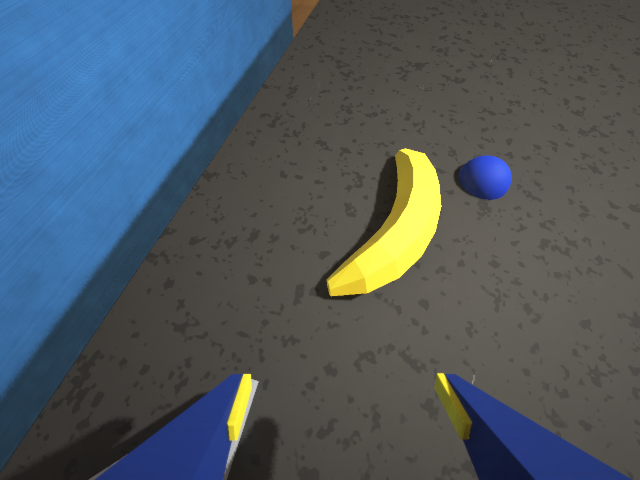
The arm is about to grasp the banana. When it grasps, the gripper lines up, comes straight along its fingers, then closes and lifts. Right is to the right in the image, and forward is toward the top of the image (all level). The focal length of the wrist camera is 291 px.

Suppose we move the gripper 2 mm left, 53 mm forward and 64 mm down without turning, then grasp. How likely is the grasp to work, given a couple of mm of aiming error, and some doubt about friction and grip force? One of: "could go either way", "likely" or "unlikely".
unlikely
